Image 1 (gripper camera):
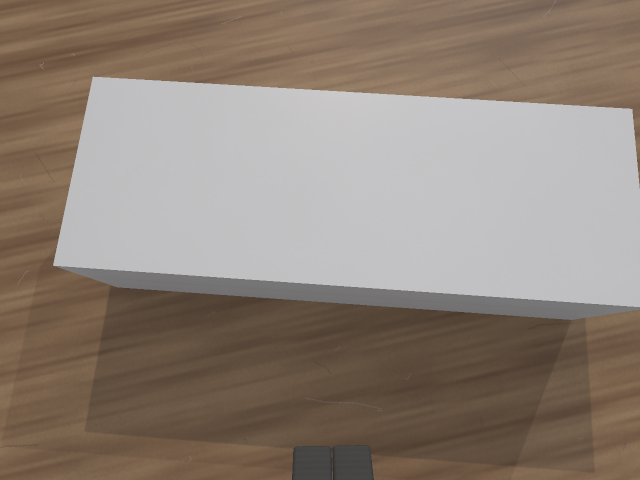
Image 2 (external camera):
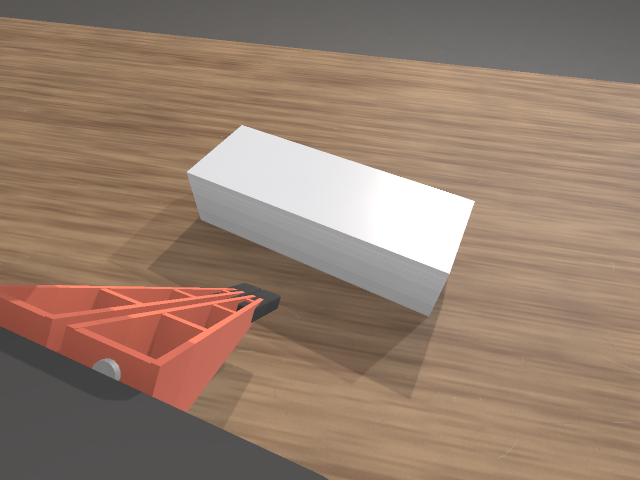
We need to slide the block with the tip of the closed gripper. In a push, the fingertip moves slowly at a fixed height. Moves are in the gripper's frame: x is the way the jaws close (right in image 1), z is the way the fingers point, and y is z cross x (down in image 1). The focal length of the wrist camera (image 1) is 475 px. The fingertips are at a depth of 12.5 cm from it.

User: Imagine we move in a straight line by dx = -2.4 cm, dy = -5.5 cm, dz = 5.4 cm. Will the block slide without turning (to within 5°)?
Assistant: No

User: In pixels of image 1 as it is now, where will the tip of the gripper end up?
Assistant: [245, 179]

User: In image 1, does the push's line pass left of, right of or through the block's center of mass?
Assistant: Left of it

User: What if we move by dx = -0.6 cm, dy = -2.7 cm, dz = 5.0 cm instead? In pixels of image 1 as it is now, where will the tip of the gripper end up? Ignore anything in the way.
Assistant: [307, 264]

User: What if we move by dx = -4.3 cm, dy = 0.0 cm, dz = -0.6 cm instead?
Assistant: [159, 478]
